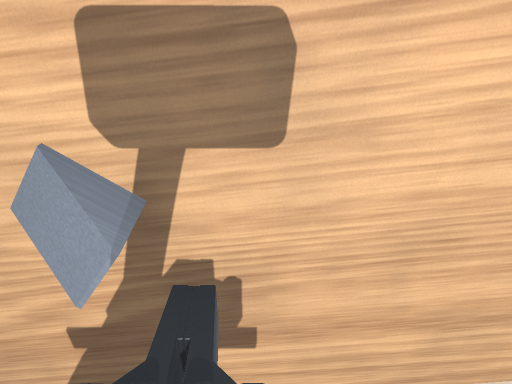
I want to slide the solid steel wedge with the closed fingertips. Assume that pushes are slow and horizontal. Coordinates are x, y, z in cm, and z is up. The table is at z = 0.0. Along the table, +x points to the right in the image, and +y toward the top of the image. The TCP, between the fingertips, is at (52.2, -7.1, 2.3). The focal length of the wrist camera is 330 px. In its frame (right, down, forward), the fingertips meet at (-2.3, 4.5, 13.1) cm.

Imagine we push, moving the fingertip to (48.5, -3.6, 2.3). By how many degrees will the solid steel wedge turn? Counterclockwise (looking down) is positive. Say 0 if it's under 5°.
36

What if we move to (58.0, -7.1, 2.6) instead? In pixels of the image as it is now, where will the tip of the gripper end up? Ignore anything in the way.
(343, 313)

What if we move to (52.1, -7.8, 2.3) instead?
(195, 317)

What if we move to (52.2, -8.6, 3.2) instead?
(196, 350)
